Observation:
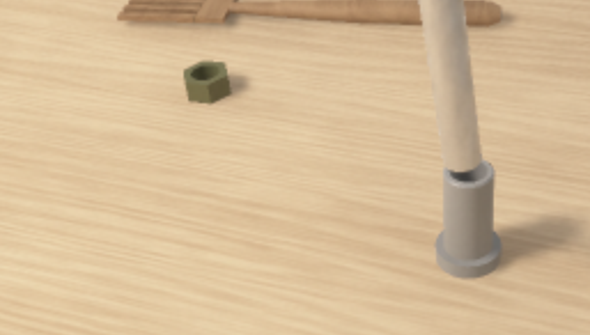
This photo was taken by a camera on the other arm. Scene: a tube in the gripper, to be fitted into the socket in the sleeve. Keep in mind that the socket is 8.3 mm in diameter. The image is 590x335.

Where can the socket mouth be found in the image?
x=468, y=170
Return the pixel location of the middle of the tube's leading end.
x=462, y=160
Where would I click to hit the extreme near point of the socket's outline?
x=468, y=182
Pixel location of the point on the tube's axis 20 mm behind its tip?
x=450, y=73
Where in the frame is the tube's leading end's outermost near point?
x=462, y=171
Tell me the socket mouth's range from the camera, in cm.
20.1 cm
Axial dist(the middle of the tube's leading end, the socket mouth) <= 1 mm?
no
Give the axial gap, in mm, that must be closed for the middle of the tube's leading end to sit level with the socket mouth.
11.4 mm
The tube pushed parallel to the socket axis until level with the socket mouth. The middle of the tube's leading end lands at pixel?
x=462, y=204
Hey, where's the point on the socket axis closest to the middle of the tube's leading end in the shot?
x=468, y=126
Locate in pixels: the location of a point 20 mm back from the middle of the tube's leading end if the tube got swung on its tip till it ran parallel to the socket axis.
x=462, y=73
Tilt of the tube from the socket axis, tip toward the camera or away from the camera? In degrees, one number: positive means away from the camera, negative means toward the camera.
-0.5
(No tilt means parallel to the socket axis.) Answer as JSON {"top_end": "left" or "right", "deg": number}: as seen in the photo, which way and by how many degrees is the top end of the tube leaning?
{"top_end": "left", "deg": 6.0}
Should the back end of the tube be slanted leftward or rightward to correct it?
It should be slanted rightward.
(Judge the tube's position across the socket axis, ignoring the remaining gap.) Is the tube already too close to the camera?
Yes
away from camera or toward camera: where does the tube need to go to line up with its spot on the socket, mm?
away from camera, 11.4 mm
